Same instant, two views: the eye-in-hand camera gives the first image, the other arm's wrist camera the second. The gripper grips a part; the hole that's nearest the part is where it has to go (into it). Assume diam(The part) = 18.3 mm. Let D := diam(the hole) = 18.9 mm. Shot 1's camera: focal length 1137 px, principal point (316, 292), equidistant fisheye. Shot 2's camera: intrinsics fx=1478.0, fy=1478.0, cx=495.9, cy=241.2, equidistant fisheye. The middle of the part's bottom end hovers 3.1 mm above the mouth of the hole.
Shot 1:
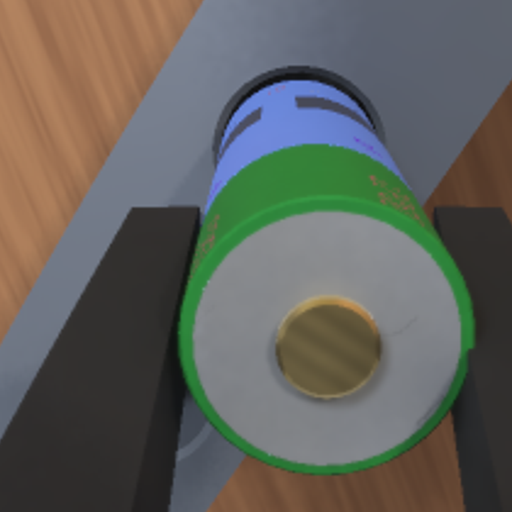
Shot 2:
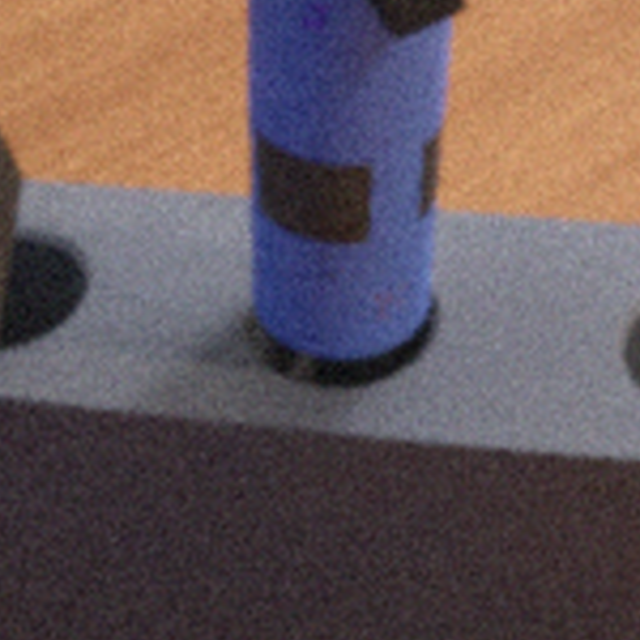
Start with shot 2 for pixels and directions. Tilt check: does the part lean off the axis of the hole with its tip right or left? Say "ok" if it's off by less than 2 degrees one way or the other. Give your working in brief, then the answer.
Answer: Tip at (340, 296)
30 mm back along its center line: (348, 57)
If it were straight, that would be at (319, 52)
The difference has a component of 27.9 px right
At about 11.02 px/mm, that's 27.9 / 11.02 = 2.5 mm
Its tail end leans asin(2.5 / 30) = 5° that way, so its tip points left
=> left
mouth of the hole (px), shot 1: (299, 151)
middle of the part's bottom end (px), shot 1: (299, 157)
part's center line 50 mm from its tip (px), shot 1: (317, 275)
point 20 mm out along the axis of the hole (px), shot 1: (293, 198)
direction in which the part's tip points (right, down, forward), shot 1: [-0.04, -0.29, 0.96]
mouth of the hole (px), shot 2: (342, 318)
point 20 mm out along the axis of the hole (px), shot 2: (328, 166)
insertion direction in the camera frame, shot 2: [0.00, 0.76, 0.65]
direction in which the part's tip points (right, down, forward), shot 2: [-0.09, 0.74, 0.66]
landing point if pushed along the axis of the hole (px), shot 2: (342, 318)
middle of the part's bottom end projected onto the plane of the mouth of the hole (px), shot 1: (300, 151)
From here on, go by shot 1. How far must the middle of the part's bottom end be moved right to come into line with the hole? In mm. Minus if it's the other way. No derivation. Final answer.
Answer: -0.1
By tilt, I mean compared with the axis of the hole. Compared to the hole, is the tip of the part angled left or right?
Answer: Left.
